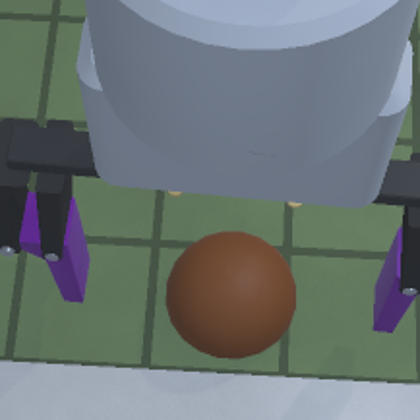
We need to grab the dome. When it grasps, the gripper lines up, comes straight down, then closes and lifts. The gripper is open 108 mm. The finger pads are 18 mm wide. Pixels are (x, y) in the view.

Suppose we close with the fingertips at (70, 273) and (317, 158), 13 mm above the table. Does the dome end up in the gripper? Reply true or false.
false
